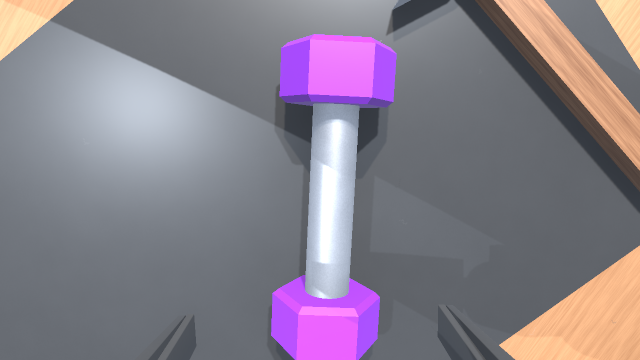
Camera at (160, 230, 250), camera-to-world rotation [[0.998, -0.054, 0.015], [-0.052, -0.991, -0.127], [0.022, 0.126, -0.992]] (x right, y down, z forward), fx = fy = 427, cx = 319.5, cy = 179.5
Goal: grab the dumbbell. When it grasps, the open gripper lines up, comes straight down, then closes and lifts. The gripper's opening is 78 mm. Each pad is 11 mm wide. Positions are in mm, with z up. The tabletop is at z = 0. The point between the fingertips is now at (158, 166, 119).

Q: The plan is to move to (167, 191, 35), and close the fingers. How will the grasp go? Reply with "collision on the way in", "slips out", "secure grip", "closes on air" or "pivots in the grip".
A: slips out
